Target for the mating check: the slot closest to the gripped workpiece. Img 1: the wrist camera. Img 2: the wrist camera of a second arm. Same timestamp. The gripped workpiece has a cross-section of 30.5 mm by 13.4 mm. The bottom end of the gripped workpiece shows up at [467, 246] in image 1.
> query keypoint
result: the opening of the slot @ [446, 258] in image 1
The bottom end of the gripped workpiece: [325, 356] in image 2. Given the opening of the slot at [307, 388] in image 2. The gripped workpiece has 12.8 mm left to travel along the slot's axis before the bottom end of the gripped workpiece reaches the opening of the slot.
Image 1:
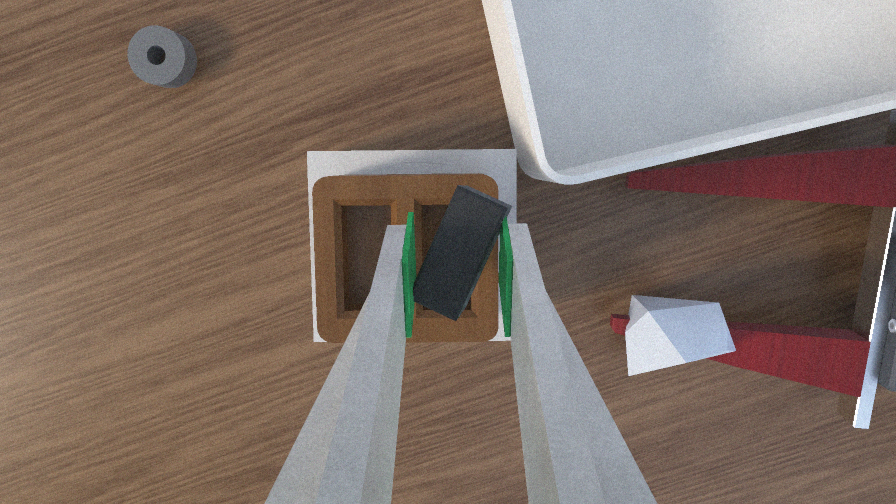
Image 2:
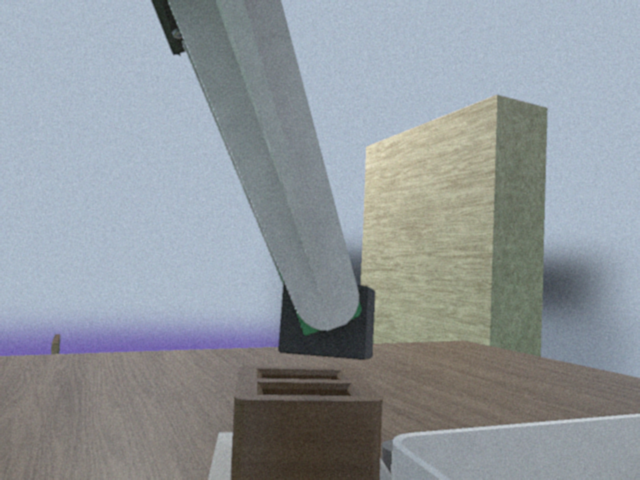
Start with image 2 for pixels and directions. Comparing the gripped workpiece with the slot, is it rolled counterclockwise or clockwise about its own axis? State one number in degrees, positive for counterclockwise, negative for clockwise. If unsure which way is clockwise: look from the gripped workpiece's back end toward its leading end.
-25
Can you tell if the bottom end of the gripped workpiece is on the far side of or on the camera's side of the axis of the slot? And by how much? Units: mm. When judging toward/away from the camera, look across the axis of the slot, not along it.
5.3 mm to the camera's side
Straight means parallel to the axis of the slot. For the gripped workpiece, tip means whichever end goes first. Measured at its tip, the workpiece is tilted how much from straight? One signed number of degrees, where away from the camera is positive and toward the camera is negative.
-7°
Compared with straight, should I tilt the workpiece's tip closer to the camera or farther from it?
Farther from the camera.
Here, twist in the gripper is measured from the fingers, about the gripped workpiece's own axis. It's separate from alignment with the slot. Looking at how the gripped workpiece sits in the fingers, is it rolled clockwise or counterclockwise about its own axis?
Clockwise
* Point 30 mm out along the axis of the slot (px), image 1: [444, 274]
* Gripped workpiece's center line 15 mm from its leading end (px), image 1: [461, 250]
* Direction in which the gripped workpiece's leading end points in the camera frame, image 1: [0.14, -0.09, 0.99]
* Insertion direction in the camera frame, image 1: [0.01, -0.13, 0.99]
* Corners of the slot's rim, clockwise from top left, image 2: [262, 383], [347, 384], [355, 394], [262, 393]
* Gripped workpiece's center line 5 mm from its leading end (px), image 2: [326, 341]
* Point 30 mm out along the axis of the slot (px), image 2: [310, 304]
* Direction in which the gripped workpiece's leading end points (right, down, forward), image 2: [-0.07, 0.99, -0.16]
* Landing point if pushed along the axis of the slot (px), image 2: [324, 393]
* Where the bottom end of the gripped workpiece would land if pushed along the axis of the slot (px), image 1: [466, 241]
